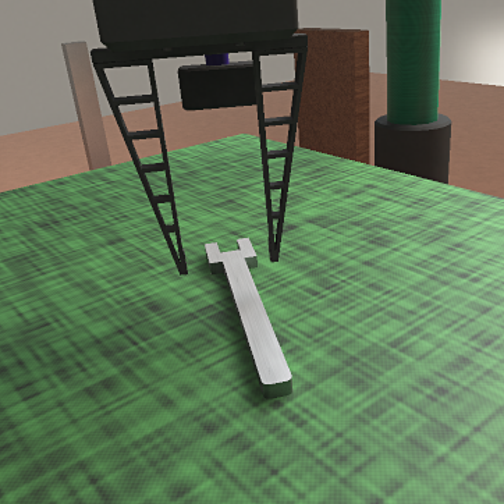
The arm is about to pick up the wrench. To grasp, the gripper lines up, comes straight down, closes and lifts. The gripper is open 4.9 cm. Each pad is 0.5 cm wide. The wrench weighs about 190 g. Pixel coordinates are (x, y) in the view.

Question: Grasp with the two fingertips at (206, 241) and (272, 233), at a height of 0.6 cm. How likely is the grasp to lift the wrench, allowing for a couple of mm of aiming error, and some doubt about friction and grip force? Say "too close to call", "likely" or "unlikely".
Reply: unlikely
